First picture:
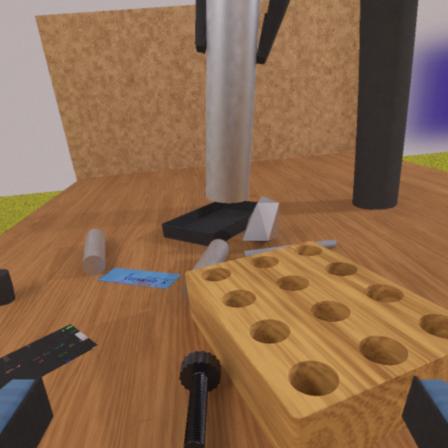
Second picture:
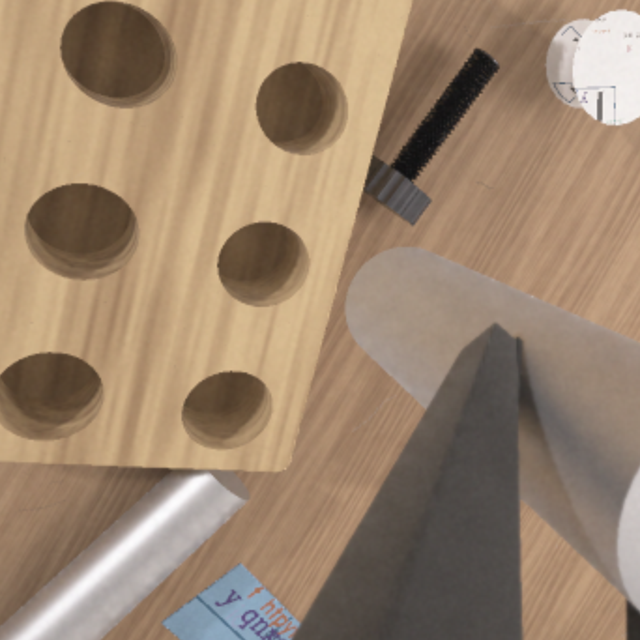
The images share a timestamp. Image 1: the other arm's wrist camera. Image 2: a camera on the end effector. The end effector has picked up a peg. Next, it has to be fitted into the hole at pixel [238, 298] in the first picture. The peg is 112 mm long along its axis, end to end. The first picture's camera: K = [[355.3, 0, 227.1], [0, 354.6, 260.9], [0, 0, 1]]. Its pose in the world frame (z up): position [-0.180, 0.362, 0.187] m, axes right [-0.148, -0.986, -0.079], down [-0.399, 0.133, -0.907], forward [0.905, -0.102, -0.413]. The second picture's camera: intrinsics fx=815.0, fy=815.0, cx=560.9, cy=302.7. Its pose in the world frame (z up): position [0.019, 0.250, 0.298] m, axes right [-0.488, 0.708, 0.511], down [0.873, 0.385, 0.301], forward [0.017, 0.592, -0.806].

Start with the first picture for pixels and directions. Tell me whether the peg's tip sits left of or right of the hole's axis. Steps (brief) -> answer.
Leading end at (227, 196), hole at (238, 298)
Gap along the axis ≈ 85.7 mm
Pushed straight in, it lands at (236, 311)
Its miss has a component of 3.4 px left
Scale that way ≈ 1.32 px/mm
Offset = 3.4 / 1.32 = 2.6 mm
Answer: Left
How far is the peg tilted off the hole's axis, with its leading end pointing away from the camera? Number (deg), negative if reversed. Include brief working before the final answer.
If it were straight, the peg would be seen about 76° from end-on
It's seen about 73° from end-on
Its back end leans 76 - 73 = 3° closer to the camera, so its leading end points farther from the camera
Answer: 3
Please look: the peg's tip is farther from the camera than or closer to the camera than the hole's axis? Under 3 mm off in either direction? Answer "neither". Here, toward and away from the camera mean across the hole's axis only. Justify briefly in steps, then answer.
The first picture: leading end at (227, 196), hole at (238, 298)
The second picture: leading end at (405, 305), hole at (264, 265)
Let g be the gap along the axis, d the offset away from the first picture's camera, and s the offset to the right in the first picture
s ≈ -2.5 mm
In the first picture it looks 64.7 mm out along the axis: 0.86 g + 0.51 d = 64.7
In the second picture it looks 18.0 mm across the axis (right is positive): -0.95 d - 0.31 s = 18.0
Solving: g = 86.0 mm, d = -18.1 mm
Answer: Closer
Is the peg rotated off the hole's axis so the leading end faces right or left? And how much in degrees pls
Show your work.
Leading end at (227, 196)
50 mm back along its center line: (229, 110)
If it were straight, that would be at (220, 110)
The difference has a component of 9.5 px right
At about 1.75 px/mm, that's 9.5 / 1.75 = 5.4 mm
Its back end leans asin(5.4 / 50) = 6° that way, so its leading end points left
Answer: Left, 6°
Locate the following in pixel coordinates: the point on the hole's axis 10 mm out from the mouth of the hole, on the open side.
(238, 287)
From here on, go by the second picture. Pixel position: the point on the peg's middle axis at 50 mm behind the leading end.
(493, 363)
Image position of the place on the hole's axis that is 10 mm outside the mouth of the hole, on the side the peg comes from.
(272, 273)
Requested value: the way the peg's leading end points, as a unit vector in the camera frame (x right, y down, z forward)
[-0.47, -0.20, 0.86]
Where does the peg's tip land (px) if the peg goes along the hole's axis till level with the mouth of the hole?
(306, 221)
